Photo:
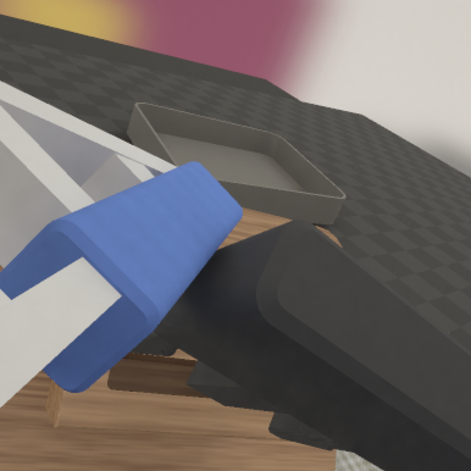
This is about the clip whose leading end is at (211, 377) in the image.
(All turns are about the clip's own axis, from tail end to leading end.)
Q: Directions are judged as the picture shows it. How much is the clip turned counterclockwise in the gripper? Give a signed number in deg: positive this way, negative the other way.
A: 16

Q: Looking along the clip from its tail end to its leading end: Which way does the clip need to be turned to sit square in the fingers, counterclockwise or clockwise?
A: clockwise

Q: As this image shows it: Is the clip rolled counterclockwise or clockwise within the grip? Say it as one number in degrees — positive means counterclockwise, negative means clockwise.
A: 16
